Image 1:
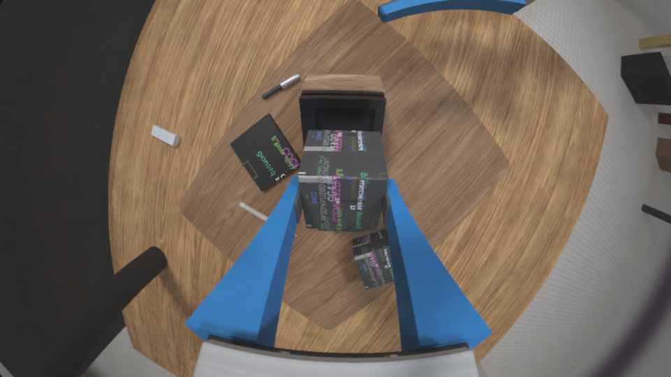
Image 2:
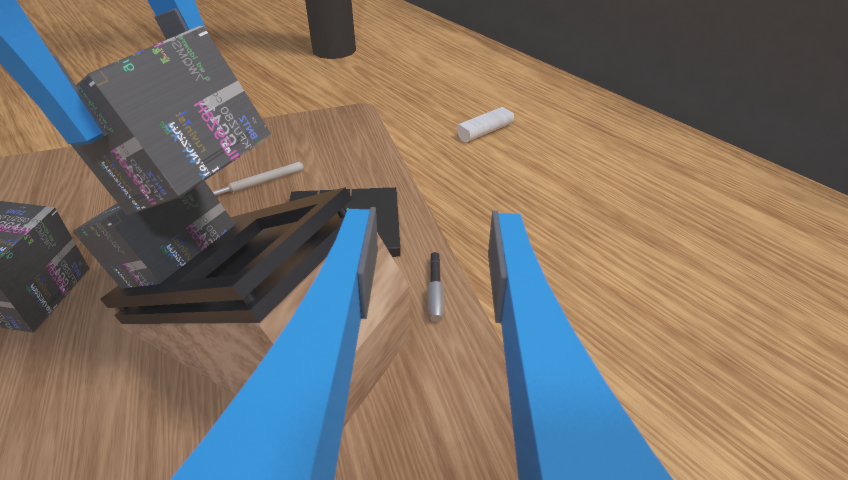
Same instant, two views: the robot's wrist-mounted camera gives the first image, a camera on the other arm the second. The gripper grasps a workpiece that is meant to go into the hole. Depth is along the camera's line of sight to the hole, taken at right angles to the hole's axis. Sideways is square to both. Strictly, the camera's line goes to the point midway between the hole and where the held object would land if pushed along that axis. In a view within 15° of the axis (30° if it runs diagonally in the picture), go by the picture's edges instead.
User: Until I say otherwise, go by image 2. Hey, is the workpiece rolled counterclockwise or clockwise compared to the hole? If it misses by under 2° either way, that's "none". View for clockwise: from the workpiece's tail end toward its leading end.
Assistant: none
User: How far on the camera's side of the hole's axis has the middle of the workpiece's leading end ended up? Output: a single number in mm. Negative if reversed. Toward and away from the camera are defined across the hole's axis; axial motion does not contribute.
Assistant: 0.1
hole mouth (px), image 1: (344, 133)
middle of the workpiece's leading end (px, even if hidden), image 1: (343, 157)
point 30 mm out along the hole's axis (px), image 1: (343, 151)
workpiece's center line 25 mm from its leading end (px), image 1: (343, 178)
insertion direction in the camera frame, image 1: [0.03, -0.72, 0.70]
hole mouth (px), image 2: (247, 242)
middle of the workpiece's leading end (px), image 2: (200, 175)
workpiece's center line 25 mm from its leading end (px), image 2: (166, 128)
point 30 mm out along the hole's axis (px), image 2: (211, 191)
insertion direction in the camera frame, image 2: [0.45, 0.81, 0.38]
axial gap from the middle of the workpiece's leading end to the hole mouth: 38.9 mm
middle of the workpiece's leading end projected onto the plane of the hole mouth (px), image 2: (247, 242)
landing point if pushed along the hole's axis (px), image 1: (344, 133)
